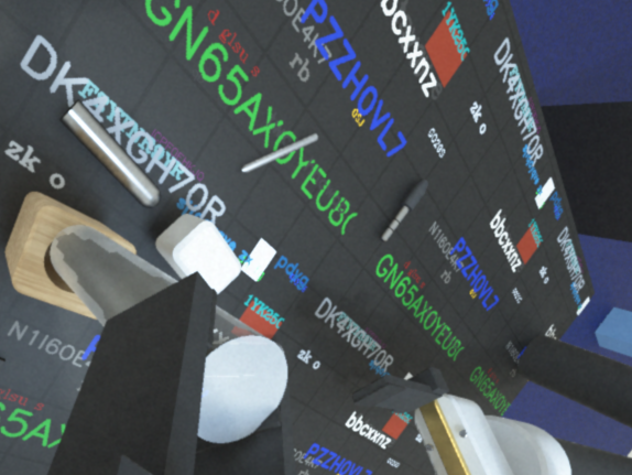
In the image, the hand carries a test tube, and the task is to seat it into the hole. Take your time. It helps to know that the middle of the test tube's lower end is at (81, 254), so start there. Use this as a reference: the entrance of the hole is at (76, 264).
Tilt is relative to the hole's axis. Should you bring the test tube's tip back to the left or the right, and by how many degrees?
The right, 3.6°

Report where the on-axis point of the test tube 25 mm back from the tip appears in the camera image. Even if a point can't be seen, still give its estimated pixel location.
(98, 269)

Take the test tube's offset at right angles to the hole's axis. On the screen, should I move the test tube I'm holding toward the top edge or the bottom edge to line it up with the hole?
bottom

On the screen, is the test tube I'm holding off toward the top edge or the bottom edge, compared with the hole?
top

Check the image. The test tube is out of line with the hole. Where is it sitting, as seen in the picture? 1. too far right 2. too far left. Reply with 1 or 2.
1

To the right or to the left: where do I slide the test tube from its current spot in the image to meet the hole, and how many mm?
To the left, 2.2 mm

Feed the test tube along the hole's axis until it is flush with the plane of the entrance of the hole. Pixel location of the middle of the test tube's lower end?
(80, 253)

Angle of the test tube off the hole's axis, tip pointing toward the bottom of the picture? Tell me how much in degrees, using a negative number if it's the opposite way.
-1.1

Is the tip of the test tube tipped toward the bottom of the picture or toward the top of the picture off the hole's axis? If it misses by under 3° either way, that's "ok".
ok

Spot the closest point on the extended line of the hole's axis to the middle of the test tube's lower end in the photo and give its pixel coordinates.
(77, 265)

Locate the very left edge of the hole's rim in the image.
(44, 268)

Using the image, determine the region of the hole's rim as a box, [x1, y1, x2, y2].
[43, 233, 107, 293]

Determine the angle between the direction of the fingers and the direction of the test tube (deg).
35.9

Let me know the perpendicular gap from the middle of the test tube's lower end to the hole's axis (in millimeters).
4.7
